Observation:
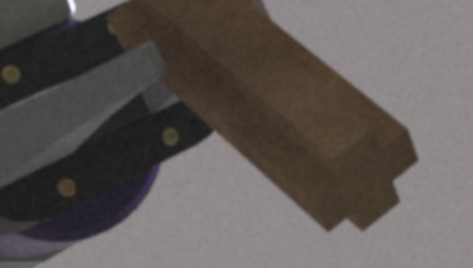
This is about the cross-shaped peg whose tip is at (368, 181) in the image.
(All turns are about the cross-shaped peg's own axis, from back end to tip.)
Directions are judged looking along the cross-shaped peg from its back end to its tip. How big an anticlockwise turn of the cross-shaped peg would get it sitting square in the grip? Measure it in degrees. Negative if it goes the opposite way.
+15
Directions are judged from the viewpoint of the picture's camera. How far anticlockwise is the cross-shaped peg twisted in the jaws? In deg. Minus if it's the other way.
+15
